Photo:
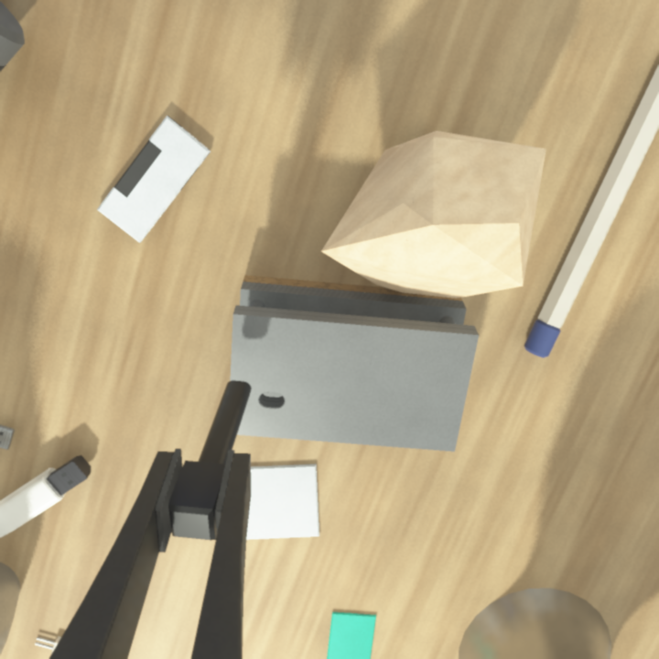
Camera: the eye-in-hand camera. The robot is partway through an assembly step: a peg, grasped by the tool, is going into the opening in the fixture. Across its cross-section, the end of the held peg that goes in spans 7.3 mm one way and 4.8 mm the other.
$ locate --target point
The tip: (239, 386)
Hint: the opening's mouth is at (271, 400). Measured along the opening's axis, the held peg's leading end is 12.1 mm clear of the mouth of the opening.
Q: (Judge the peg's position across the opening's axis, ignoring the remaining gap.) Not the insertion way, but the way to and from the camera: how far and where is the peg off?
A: 10 mm too close to the camera

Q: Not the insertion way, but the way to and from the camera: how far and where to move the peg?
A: 10 mm farther from the camera

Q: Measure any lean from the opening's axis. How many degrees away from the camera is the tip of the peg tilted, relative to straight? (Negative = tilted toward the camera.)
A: -9°

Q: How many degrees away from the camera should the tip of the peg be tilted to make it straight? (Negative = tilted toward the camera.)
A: 9°

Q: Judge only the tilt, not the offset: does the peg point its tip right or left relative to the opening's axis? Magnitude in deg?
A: Right, 5°

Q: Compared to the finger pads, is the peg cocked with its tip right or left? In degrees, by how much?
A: Right, 6°

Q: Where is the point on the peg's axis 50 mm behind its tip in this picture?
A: (192, 522)

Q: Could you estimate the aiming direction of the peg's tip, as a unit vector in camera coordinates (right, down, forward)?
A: [0.10, -0.54, 0.83]

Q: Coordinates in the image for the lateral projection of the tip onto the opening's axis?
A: (268, 421)

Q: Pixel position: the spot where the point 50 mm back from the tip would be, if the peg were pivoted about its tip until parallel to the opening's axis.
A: (213, 499)

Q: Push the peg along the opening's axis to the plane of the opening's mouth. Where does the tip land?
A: (243, 366)
